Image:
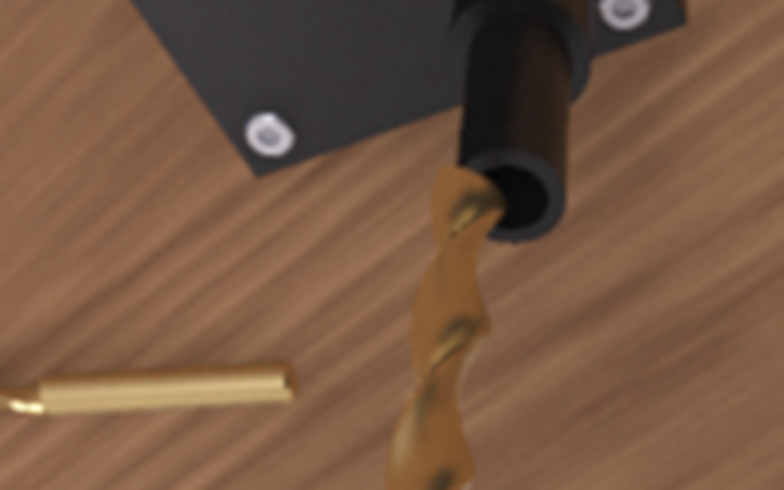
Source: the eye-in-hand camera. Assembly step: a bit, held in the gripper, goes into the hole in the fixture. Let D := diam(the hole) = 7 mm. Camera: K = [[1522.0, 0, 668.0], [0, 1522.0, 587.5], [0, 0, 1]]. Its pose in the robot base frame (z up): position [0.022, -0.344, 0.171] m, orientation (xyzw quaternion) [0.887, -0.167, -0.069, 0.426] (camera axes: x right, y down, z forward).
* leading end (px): (471, 187)
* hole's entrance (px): (509, 198)
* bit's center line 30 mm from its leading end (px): (436, 432)
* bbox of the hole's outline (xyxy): [470, 164, 549, 230]
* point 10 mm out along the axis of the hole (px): (504, 271)
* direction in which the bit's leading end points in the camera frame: [0.00, -0.76, 0.65]
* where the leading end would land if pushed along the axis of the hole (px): (473, 165)
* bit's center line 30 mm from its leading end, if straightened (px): (445, 439)
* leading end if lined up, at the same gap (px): (508, 220)
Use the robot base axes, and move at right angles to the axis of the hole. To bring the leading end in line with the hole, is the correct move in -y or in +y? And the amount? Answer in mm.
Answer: -y, 4 mm
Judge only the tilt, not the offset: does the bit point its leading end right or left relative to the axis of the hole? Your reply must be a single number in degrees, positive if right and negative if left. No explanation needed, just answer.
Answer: +1
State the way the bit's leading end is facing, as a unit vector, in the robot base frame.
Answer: [0.01, -0.03, -1.00]
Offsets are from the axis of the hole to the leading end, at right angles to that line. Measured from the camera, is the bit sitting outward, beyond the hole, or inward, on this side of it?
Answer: Inward
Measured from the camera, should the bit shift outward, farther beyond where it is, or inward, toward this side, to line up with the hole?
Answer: Outward
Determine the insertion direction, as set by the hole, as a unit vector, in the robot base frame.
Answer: [0.00, 0.00, -1.00]
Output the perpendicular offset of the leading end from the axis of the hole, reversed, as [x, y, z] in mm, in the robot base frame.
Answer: [1.5, -4.3, 0.0]
